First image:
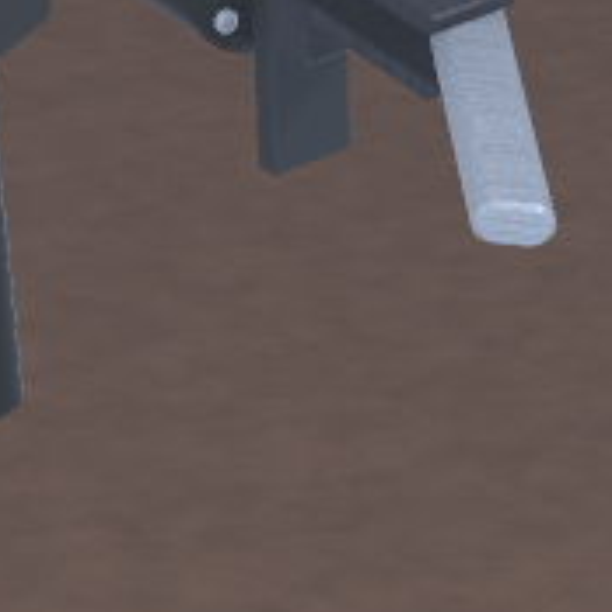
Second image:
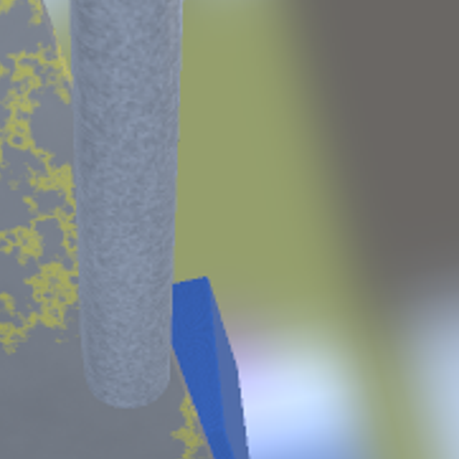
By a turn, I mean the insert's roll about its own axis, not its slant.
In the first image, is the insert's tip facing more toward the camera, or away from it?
toward
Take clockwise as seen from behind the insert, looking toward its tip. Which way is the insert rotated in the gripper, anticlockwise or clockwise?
anticlockwise
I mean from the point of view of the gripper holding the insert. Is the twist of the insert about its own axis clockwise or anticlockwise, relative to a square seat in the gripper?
anticlockwise
